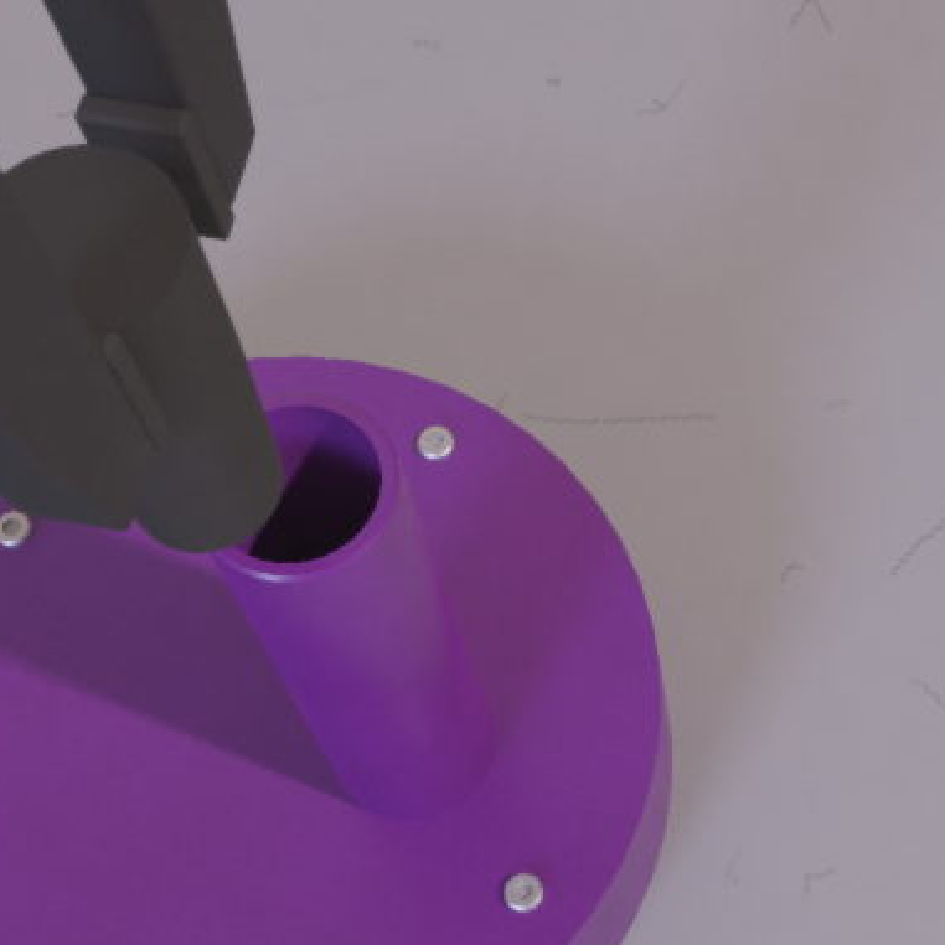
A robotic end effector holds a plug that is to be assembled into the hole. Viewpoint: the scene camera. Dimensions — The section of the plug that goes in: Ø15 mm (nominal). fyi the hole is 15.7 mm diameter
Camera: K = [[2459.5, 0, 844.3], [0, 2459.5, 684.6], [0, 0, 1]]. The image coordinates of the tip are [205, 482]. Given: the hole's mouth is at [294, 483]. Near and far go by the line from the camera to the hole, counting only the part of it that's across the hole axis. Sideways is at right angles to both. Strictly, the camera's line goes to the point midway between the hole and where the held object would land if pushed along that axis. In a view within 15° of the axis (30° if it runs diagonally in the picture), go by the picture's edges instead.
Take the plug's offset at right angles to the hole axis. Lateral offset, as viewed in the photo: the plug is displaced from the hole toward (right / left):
Left

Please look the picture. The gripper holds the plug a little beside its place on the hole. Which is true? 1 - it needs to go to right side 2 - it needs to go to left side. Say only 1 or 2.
1

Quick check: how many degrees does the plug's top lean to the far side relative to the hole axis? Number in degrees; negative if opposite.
0

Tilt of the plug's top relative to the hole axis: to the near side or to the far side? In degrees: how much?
0 deg

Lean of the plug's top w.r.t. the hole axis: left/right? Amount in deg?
0 deg
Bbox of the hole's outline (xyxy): [206, 405, 381, 563]
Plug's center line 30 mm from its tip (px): [109, 303]
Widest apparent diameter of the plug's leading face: 158 px
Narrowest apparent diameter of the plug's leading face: 137 px
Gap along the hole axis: 10.3 mm
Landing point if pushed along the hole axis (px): [232, 533]
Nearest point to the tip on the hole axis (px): [269, 430]
